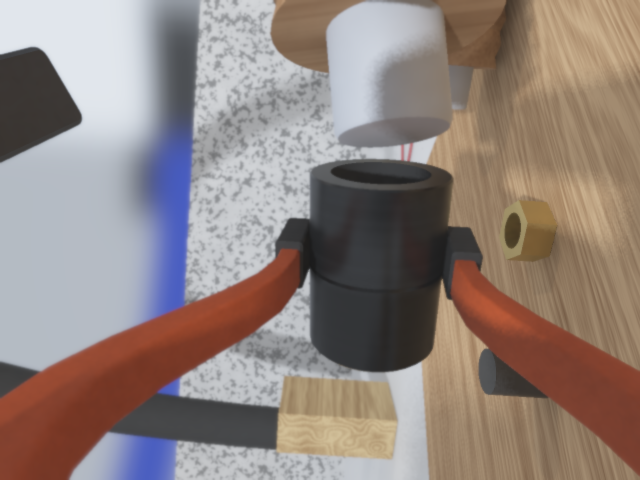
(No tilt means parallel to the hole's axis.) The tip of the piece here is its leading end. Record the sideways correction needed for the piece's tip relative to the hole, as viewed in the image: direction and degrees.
Left, 8°

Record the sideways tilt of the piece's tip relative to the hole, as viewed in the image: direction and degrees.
Right, 8°

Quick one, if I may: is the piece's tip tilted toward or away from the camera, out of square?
Toward

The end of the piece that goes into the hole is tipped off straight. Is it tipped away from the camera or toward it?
toward

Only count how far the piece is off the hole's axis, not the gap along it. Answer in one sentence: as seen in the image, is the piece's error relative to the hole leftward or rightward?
Its error is rightward.

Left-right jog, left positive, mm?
2 mm

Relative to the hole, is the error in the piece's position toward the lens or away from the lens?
Toward the lens

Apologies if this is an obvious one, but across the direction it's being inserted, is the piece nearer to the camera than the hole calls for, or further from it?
nearer
